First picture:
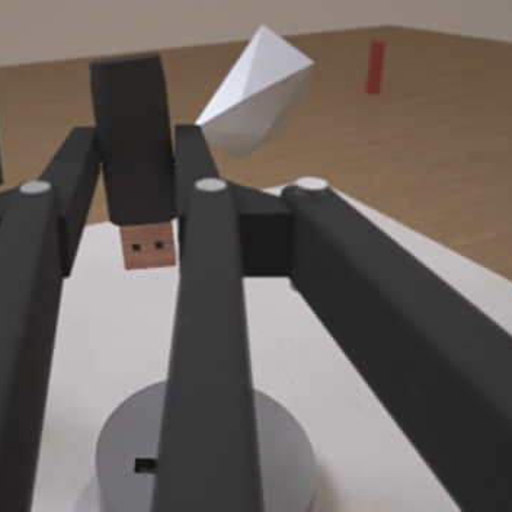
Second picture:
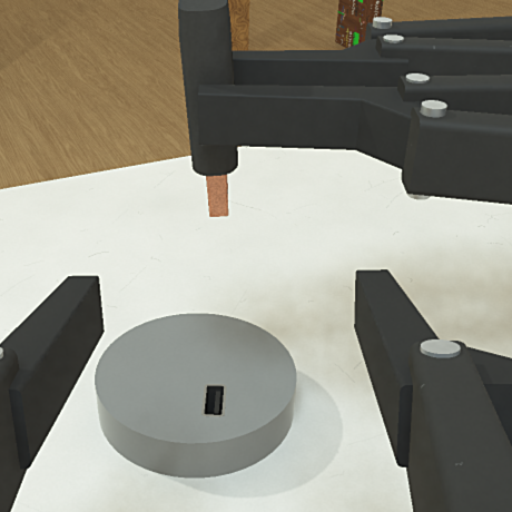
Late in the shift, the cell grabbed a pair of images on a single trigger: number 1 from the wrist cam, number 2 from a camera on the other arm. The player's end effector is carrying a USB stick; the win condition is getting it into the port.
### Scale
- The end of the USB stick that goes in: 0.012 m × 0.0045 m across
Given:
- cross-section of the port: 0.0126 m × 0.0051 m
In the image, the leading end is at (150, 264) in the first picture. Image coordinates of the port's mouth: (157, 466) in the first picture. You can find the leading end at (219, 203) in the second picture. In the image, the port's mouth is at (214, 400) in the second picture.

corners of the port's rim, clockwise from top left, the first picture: (135, 457), (180, 460), (180, 475), (133, 473)
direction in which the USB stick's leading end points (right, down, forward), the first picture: [0.12, 0.95, 0.27]
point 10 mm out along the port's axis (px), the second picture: (214, 373)
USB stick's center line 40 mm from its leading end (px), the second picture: (206, 38)
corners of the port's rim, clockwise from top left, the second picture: (206, 385), (224, 386), (221, 415), (203, 414)
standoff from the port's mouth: 63.3 mm
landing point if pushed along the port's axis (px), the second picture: (217, 400)
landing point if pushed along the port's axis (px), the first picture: (157, 469)

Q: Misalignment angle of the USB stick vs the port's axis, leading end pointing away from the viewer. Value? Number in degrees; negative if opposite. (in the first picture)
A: -4

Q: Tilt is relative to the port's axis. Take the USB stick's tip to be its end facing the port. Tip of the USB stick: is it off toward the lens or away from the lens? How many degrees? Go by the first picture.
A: Toward the lens, 4°

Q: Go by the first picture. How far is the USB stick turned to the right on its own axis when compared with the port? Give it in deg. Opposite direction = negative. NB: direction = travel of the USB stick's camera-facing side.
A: 3

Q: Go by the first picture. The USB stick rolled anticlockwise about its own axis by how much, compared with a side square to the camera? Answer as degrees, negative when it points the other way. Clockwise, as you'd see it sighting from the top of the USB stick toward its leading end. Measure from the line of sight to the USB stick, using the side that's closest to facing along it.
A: -5

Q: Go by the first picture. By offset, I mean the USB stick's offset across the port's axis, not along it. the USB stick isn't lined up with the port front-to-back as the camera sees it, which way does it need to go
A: back, away from the camera

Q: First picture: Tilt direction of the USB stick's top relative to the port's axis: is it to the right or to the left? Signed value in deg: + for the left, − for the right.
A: 5

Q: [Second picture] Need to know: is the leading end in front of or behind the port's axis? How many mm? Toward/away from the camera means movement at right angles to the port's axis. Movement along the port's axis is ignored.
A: in front, 0.1 mm
